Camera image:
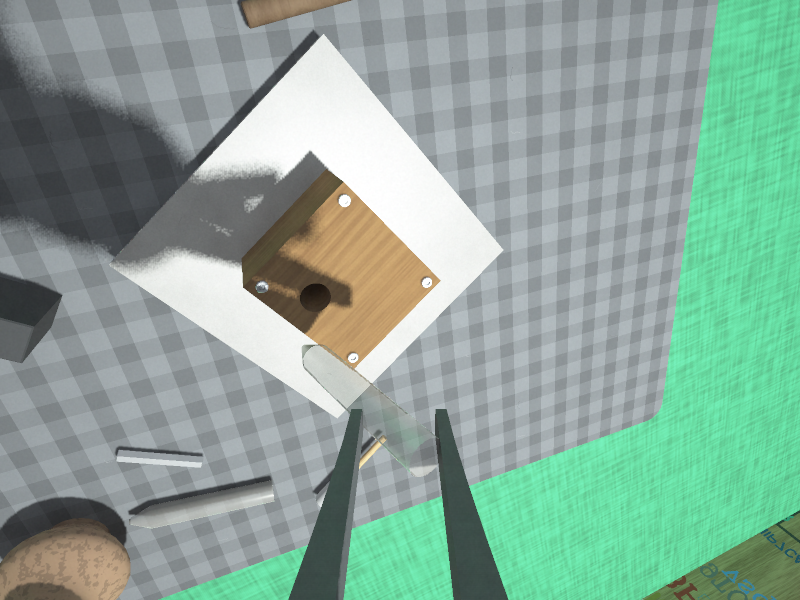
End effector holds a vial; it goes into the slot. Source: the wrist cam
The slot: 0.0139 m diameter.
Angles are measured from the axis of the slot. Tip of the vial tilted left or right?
Left
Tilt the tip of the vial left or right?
Right
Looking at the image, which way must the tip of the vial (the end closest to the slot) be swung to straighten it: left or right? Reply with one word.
right
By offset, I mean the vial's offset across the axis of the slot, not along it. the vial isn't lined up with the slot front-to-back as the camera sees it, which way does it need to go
forward, toward the camera
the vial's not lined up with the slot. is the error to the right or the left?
to the left
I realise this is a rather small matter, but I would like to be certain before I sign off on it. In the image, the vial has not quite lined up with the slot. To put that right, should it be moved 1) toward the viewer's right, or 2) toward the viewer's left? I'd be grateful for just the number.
1
